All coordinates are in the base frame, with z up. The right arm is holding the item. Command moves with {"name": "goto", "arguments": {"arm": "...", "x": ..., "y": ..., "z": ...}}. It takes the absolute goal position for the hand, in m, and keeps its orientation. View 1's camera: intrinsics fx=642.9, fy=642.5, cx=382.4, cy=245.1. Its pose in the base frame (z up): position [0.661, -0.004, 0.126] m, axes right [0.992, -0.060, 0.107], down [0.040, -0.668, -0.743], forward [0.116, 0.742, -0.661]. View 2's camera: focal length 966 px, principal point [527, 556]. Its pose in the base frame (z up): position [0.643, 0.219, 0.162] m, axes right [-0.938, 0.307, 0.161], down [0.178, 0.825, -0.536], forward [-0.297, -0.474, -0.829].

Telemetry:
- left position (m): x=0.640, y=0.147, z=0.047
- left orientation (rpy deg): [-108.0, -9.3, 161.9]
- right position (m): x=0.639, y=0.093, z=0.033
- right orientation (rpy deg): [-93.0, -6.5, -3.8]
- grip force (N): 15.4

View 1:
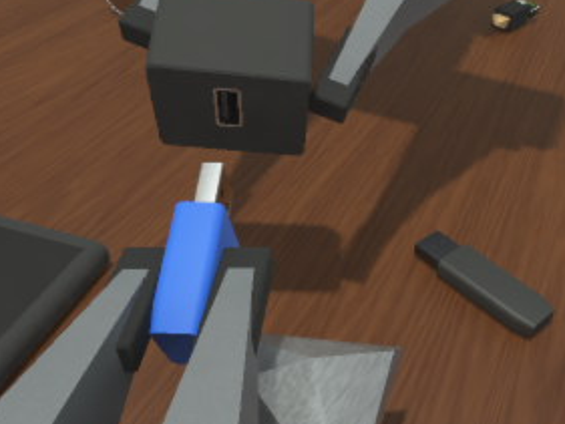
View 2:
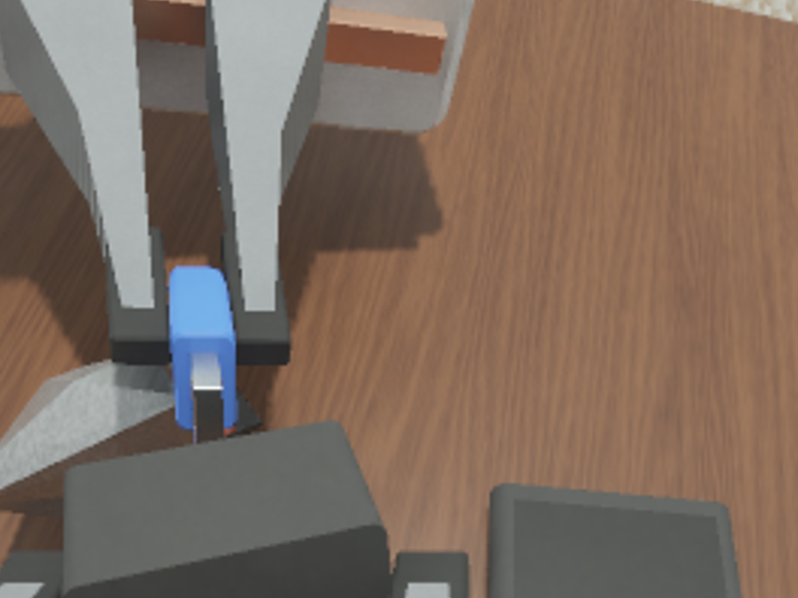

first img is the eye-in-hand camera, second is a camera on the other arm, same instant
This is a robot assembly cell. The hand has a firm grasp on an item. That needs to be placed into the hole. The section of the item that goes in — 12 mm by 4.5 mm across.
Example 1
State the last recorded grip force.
15.4 N
